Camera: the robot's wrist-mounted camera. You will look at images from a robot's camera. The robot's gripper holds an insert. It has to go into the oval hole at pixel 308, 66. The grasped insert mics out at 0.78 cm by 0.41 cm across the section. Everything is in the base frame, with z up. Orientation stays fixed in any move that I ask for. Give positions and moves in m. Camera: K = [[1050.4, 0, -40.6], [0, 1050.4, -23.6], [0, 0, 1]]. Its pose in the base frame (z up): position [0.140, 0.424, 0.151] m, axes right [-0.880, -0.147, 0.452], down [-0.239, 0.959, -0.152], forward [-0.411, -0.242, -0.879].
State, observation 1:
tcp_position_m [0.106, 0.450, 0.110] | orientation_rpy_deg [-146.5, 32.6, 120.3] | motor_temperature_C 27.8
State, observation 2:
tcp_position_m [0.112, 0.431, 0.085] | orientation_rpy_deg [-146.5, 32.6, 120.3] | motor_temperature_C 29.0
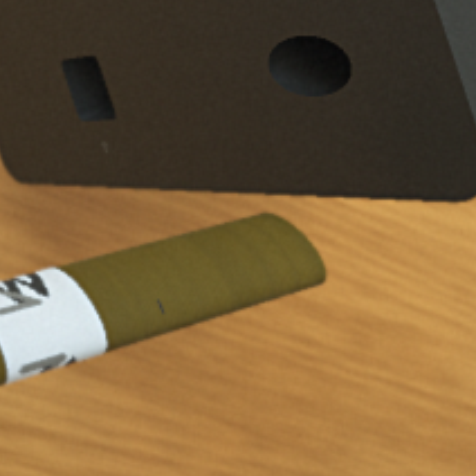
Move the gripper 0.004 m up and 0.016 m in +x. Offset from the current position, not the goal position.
[0.016, 0.000, 0.004]
